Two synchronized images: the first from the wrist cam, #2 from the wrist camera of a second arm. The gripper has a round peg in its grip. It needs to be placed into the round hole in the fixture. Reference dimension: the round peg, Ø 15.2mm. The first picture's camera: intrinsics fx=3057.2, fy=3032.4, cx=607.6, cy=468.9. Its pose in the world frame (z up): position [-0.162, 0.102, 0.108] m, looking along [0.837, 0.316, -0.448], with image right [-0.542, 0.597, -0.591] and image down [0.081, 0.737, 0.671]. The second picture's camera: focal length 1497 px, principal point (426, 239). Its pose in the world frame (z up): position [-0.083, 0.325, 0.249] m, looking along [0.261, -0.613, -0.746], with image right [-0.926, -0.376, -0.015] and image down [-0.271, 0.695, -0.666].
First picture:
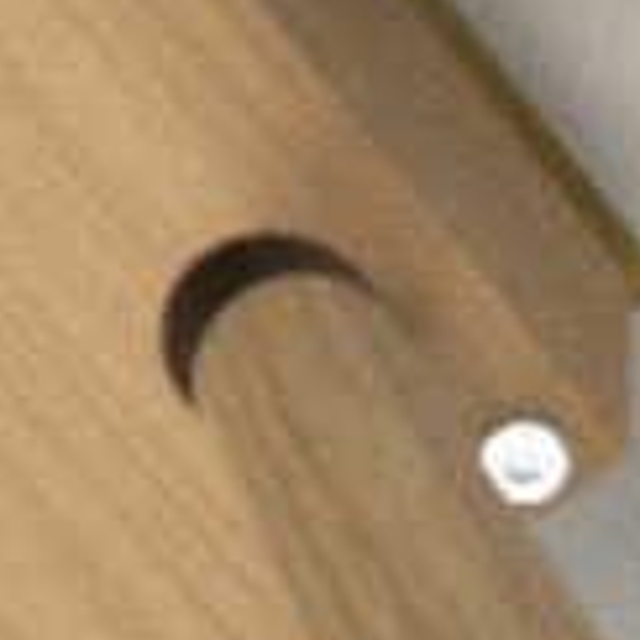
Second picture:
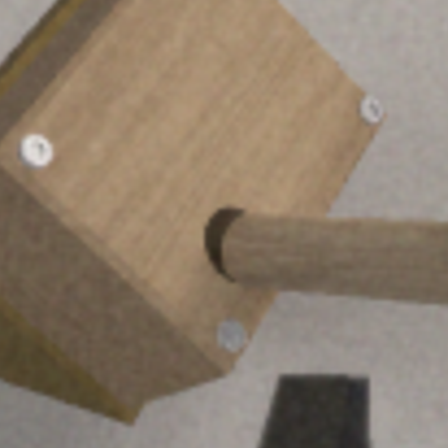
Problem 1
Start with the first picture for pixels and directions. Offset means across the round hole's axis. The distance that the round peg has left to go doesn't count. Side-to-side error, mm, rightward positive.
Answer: 1.9 mm
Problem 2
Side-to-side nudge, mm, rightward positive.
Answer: -1.9 mm
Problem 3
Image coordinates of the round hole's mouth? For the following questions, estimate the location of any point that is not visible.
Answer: (274, 340)
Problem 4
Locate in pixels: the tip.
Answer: (295, 365)
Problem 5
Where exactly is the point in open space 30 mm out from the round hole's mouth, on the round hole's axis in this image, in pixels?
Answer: (222, 511)
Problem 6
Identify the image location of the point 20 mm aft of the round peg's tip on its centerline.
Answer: (355, 474)
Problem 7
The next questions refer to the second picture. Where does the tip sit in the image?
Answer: (245, 250)
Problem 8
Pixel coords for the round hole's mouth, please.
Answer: (237, 245)
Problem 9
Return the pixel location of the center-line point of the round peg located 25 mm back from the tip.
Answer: (326, 255)
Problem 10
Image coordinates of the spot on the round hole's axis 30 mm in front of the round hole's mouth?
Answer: (326, 205)
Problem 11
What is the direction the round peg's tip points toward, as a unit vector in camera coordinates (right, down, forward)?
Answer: [-0.72, -0.04, 0.70]
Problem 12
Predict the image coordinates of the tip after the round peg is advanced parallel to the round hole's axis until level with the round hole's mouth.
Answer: (236, 253)
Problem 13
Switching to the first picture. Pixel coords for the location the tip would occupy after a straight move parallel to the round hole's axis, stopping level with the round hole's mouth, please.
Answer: (299, 350)
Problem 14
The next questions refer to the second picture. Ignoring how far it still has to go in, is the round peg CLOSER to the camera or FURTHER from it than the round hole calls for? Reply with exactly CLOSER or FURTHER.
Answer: CLOSER
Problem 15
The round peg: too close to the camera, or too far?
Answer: Too close
